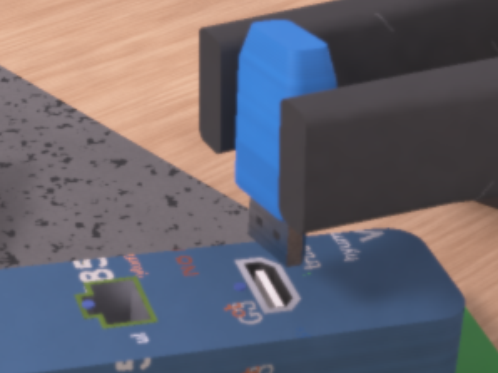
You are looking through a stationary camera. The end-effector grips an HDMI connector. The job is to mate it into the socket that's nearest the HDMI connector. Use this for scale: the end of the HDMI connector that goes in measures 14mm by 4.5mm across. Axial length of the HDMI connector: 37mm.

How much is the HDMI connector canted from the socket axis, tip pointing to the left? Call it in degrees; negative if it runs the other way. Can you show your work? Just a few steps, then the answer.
Tip at (279, 249)
30 mm back along its center line: (287, 77)
If it were straight, that would be at (294, 86)
The difference has a component of 8.3 px to the left
At about 6.34 px/mm, that's 8.3 / 6.34 = 1.3 mm
Its back end leans asin(1.3 / 30) = 2° that way, so its tip points to the right
Answer: -2
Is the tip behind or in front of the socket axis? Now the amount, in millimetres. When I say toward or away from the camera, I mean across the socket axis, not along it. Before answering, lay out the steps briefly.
Tip at (279, 249), socket at (269, 284)
Gap along the axis ≈ 8.9 mm
Pushed straight in, it lands at (274, 296)
Its miss has a component of 11.5 px toward the viewer
Scale that way ≈ 3.22 px/mm
Offset = 11.5 / 3.22 = 3.6 mm
Answer: In front, 3.6 mm
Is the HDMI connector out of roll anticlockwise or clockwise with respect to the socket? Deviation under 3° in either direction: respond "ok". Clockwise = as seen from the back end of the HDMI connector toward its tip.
Anticlockwise
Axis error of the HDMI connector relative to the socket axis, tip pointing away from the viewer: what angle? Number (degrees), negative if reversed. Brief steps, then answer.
If it were straight, the HDMI connector would be seen about 59° from end-on
It's seen about 66° from end-on
Its back end leans 66 - 59 = 7° away from the viewer, so its tip points toward the viewer
Answer: -7
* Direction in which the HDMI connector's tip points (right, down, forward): [-0.07, 0.95, 0.30]
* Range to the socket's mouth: 31.7 cm
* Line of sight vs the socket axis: 58°
